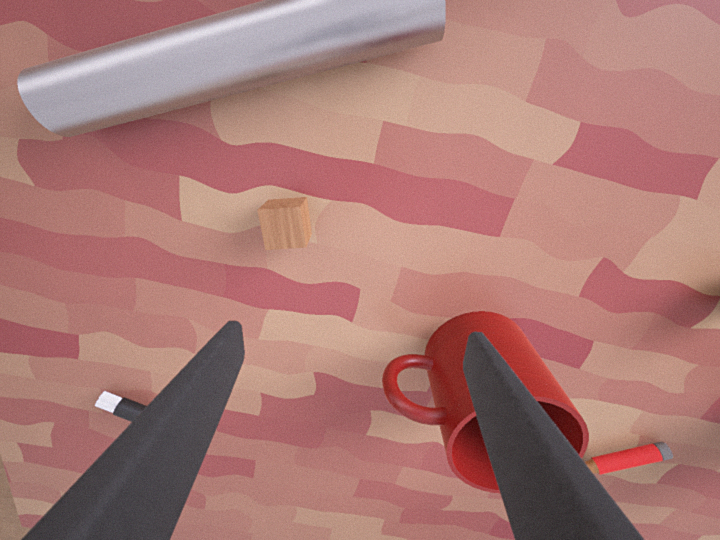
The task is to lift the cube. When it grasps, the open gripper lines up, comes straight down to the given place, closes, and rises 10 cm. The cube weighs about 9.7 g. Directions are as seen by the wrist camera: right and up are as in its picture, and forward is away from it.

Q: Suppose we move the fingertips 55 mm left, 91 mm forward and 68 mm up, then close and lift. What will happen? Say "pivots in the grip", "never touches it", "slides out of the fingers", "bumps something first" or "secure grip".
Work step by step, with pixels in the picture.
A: Open fingertips: (203, 201) and (333, 207)
Their height above the table: 10 mm
Way in: clear.
The fingers overlap it by 15 mm from their tips.
Width at the pads: 26 mm
Once gripped, the pads press on it head-on.
Weight: about 9.7 g
Center of mass: (286, 222), 9 mm horizontally from the middle of where it's gripped
The pads can hold that.
Answer: secure grip
